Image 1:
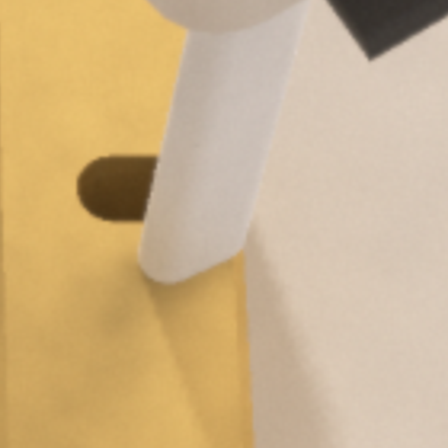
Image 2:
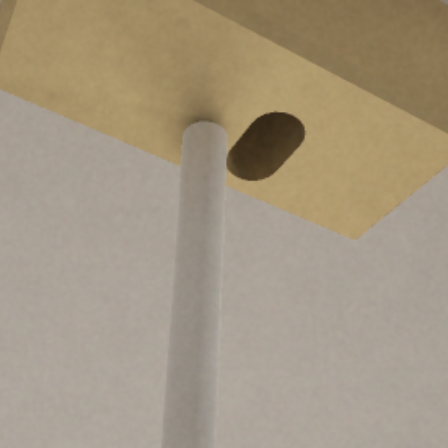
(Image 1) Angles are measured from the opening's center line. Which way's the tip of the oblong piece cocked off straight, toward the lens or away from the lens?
Toward

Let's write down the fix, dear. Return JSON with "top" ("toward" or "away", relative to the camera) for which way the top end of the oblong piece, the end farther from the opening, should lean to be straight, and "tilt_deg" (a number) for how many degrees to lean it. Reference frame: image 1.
{"top": "toward", "tilt_deg": 2}

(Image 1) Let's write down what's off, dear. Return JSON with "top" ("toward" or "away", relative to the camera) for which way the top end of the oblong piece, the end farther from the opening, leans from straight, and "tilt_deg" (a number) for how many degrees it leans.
{"top": "away", "tilt_deg": 2}

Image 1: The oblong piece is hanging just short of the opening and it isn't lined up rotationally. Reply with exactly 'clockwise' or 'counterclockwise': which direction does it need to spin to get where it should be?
clockwise

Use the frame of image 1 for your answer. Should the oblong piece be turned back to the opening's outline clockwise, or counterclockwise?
clockwise

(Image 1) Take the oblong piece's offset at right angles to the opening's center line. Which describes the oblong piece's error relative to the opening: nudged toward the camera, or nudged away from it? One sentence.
It's nudged toward the camera.

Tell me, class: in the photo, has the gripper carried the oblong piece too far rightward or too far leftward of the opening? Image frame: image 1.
It has carried it too far rightward.

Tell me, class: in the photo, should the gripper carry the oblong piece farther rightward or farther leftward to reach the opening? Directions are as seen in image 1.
It should carry it farther leftward.

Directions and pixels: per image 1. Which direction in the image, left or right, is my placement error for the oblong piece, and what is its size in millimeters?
Right, 9 mm
